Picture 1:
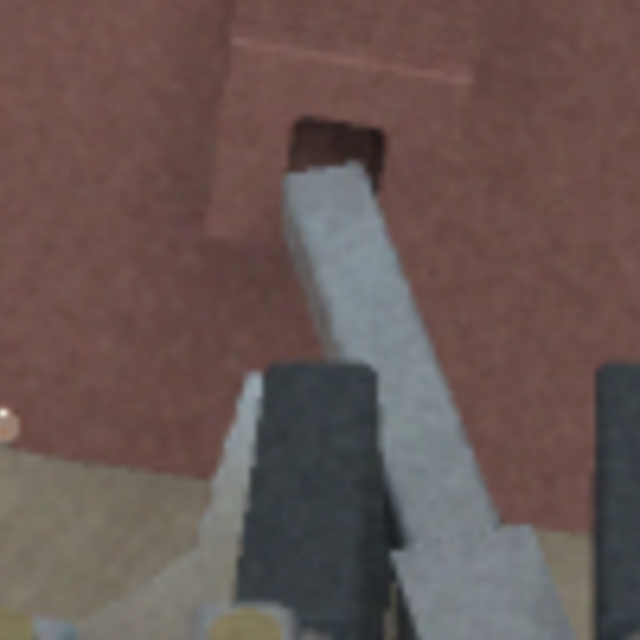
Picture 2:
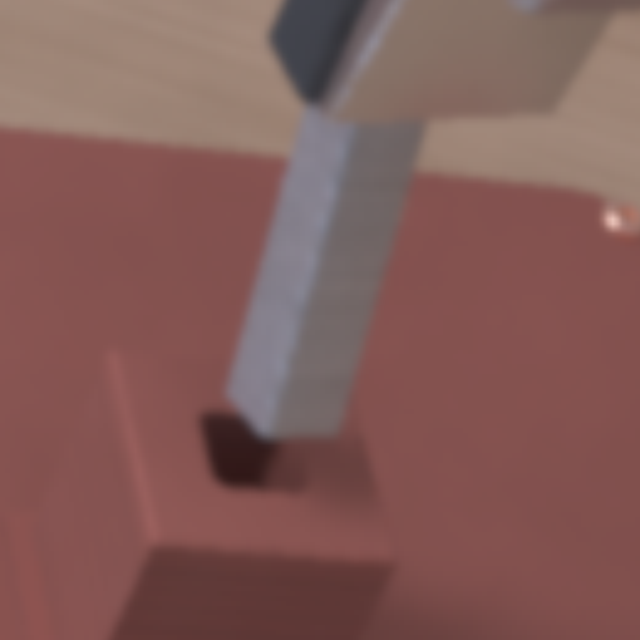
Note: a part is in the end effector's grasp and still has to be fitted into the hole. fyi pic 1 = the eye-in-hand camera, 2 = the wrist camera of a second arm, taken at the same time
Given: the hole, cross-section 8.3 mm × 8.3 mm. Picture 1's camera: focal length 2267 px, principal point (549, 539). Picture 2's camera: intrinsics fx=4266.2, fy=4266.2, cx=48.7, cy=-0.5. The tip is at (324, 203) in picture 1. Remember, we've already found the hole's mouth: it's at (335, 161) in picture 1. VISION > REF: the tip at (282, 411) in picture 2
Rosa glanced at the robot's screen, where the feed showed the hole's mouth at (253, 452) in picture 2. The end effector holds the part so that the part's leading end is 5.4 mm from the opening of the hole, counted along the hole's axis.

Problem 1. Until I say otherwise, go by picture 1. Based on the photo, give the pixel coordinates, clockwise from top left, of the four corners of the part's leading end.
(279, 175), (364, 161), (368, 229), (286, 243)
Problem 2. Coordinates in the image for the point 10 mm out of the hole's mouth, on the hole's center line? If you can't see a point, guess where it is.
(327, 230)
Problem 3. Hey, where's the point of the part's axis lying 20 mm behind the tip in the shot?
(379, 354)
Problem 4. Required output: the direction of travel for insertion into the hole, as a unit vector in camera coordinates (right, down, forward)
[0.00, -0.70, 0.72]
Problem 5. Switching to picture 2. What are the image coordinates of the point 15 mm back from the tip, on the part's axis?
(329, 246)
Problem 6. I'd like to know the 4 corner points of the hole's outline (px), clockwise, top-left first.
(195, 409), (291, 418), (311, 495), (214, 487)
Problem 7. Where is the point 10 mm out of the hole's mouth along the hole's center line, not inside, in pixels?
(293, 367)
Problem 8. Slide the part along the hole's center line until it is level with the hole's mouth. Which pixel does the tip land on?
(261, 457)
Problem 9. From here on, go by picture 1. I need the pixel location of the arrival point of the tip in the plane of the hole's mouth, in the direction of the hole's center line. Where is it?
(329, 166)
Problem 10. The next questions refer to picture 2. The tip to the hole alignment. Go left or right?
Left
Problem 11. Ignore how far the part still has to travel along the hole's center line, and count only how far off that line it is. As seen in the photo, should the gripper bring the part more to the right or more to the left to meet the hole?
It should bring it more to the left.
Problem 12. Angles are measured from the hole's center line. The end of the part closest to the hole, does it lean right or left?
It leans right.
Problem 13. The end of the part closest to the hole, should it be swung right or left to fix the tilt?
It should be swung left.
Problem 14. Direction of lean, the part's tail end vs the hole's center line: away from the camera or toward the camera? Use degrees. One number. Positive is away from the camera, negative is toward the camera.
+14
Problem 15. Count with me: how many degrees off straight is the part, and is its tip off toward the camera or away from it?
14 degrees, toward the camera.
